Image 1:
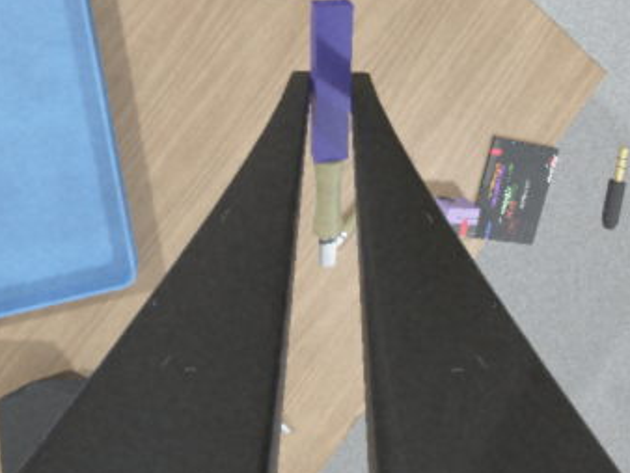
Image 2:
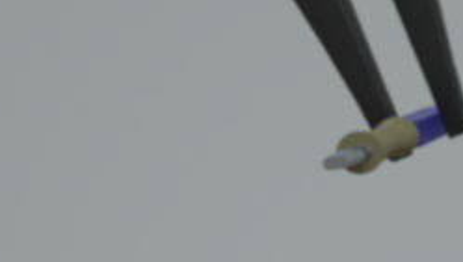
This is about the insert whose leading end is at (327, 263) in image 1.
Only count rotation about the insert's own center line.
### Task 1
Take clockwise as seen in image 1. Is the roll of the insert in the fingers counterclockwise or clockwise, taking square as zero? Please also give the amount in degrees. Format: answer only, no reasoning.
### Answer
Counterclockwise, 15 degrees
